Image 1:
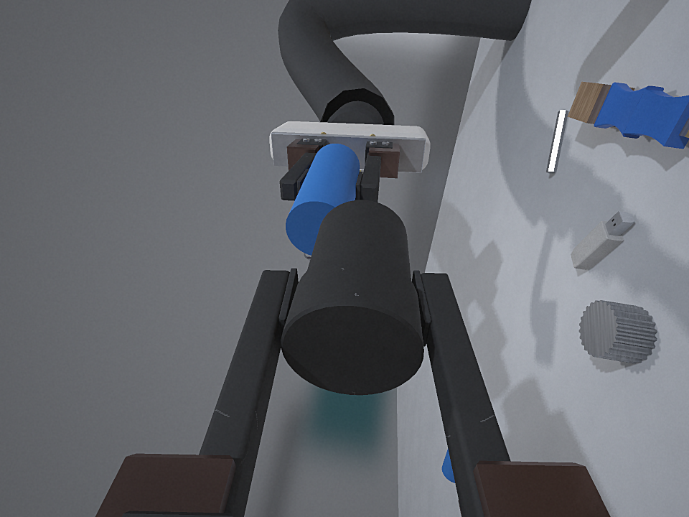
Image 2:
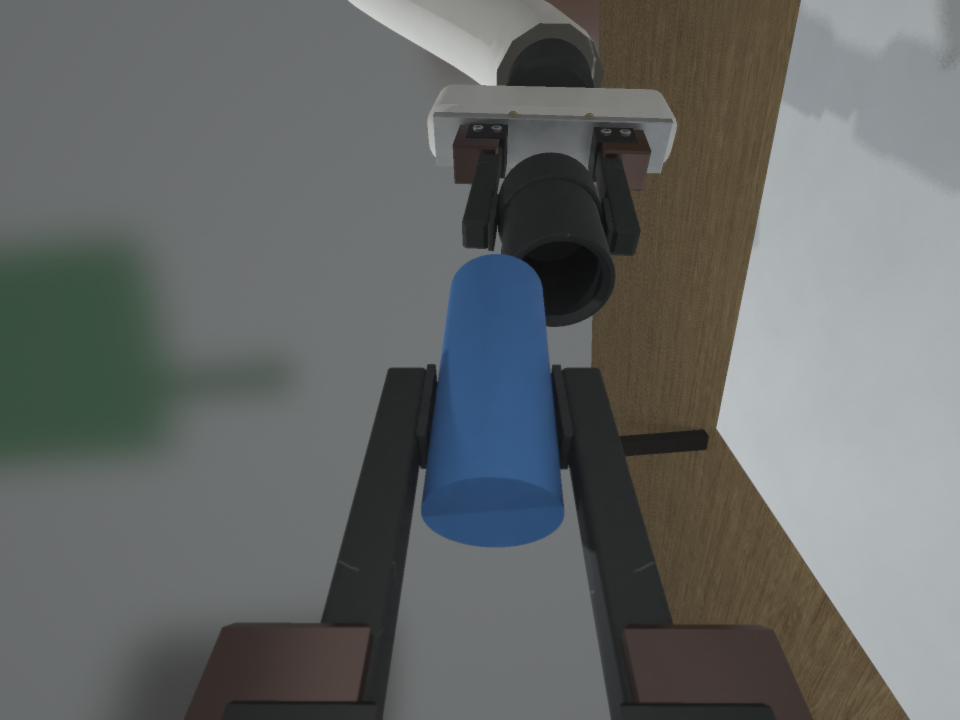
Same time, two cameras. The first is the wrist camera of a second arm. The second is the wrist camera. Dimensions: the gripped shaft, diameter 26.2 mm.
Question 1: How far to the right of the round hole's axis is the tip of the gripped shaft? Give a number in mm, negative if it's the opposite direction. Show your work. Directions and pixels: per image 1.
Leading end at (317, 230), round hole at (362, 239)
Gap along the axis ≈ 7.4 mm
Pushed straight in, it lands at (314, 240)
Its miss has a component of 46.6 px left
Scale that way ≈ 2.62 px/mm
Offset = 46.6 / 2.62 = 17.8 mm
So: -17.8

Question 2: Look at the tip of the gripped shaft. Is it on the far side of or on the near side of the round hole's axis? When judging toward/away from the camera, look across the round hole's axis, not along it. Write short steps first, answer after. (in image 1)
Leading end at (317, 230), round hole at (362, 239)
Gap along the axis ≈ 7.4 mm
Pushed straight in, it lands at (314, 240)
Its miss has a component of 10.8 px to the far side
Scale that way ≈ 2.17 px/mm
Offset = 10.8 / 2.17 = 5.0 mm
So: far side

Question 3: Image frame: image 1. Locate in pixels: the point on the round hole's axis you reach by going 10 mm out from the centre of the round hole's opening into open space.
(363, 225)

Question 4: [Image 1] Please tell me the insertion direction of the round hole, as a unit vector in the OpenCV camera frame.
[-0.08, 0.59, -0.80]

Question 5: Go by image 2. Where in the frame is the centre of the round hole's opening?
(558, 284)

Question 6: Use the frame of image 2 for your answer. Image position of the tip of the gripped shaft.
(496, 294)

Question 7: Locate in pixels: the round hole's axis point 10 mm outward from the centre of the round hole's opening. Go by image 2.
(561, 305)

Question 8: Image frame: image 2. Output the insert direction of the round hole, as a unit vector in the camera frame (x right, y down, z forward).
[0.02, -0.70, 0.71]

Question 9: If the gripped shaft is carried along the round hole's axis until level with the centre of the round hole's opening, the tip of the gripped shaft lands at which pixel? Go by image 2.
(496, 278)

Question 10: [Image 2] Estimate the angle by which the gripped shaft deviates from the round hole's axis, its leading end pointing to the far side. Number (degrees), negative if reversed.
0
